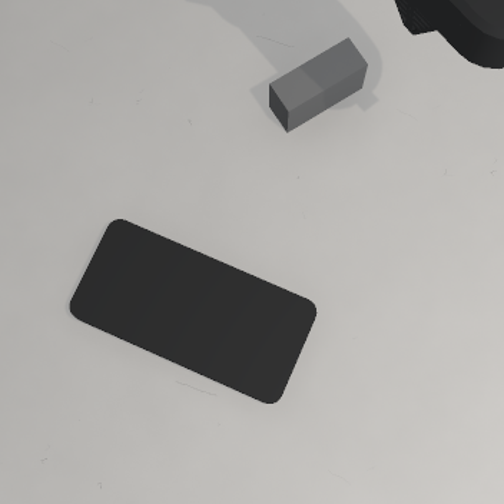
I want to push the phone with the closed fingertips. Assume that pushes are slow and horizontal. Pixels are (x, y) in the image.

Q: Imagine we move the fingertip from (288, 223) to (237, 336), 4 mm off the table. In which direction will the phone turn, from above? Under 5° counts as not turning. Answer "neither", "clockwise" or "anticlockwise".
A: clockwise
